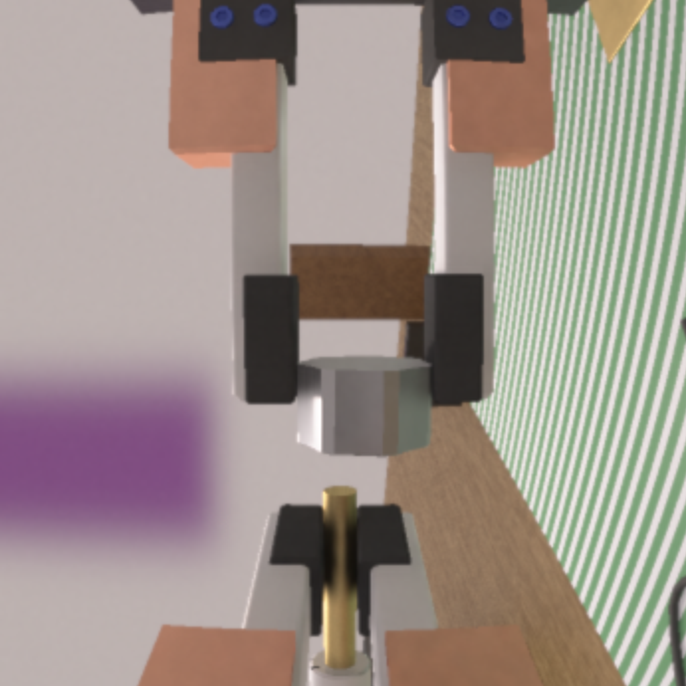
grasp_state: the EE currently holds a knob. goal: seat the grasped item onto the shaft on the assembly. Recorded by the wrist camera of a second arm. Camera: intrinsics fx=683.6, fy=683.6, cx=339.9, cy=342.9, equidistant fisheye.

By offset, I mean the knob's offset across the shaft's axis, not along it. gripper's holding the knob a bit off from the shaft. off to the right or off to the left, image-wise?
to the right

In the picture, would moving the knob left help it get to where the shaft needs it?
Yes

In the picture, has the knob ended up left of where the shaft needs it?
No
